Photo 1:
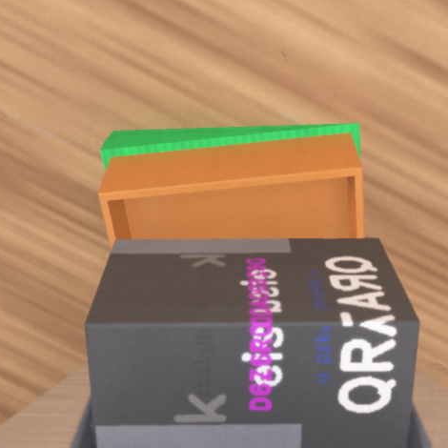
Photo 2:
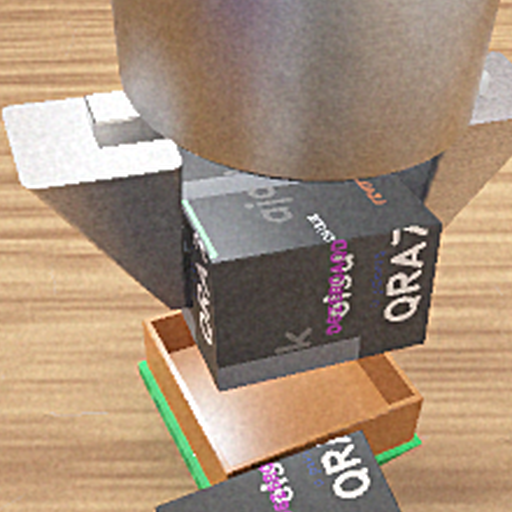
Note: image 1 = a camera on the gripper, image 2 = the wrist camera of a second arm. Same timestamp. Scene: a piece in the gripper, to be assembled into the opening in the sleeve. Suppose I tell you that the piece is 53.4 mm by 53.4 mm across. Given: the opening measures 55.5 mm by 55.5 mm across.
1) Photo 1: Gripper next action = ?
Tilt the piece's back end 8° to the far side, pivoting on its leading end. Twist it 6° counterclockwise, as seen from its back end. Move the piece 1 mm to the near side. Then slide it straight in.
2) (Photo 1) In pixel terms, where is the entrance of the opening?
(243, 290)
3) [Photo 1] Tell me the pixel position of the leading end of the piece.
(246, 351)
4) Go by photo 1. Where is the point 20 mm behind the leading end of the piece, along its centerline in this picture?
(249, 407)
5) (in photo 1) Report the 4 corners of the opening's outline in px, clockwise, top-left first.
(107, 200), (354, 175), (362, 369), (149, 387)
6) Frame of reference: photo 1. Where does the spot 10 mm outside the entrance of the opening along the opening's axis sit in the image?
(243, 315)
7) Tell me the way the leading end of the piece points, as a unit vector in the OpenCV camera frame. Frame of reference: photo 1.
[-0.01, -0.37, 0.93]
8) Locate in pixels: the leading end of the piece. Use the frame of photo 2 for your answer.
(287, 305)
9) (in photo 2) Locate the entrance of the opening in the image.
(280, 357)
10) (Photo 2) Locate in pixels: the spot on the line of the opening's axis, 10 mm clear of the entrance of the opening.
(282, 333)
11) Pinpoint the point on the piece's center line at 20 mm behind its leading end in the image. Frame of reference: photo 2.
(288, 239)
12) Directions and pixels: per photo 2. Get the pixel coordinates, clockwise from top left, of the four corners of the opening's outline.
(150, 321), (321, 270), (415, 395), (230, 466)
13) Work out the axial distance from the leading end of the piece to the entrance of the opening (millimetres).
22
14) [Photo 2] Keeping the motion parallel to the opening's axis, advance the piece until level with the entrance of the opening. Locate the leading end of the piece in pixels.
(284, 360)
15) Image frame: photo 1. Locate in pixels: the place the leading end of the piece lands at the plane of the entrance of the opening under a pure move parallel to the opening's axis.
(245, 294)
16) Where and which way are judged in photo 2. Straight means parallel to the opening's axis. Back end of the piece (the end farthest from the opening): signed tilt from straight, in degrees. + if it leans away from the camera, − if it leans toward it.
8°
